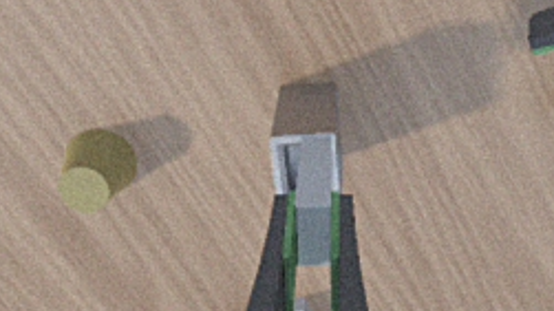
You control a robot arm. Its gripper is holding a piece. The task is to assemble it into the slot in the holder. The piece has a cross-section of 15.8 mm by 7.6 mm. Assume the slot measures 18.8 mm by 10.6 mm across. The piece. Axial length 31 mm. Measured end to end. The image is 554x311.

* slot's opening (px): [306, 179]
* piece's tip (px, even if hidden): [317, 162]
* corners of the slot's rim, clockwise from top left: [282, 148], [323, 145], [329, 209], [289, 212]
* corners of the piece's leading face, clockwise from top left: [303, 135], [330, 135], [331, 187], [304, 187]
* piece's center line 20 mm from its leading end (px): [314, 207]
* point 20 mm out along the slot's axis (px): [303, 220]
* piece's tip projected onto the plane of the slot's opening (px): [318, 148]
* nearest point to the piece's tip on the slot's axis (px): [305, 194]

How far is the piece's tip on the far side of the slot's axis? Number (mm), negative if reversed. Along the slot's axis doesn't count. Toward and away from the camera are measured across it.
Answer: -9.2

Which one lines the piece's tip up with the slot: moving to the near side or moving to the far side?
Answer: far side

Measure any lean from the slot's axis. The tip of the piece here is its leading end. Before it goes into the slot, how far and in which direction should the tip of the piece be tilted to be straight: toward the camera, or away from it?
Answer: 4° away from the camera

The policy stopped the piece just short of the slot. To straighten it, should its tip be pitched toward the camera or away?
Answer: Its tip should be pitched away from the camera.

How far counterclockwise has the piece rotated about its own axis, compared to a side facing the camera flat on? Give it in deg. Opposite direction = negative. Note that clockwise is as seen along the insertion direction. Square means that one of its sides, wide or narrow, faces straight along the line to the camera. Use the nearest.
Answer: 3
